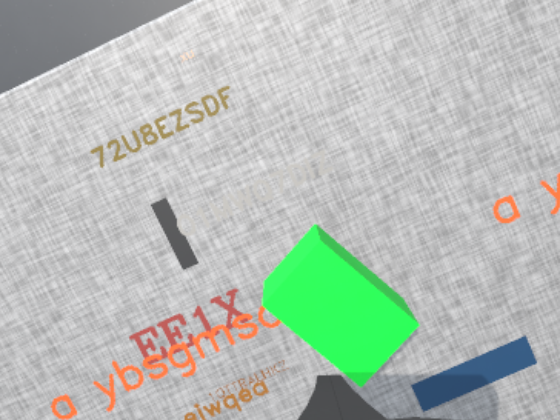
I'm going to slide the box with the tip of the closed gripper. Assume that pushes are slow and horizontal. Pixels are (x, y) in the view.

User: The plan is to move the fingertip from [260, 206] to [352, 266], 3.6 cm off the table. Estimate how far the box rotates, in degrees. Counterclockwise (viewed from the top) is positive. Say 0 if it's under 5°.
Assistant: -25
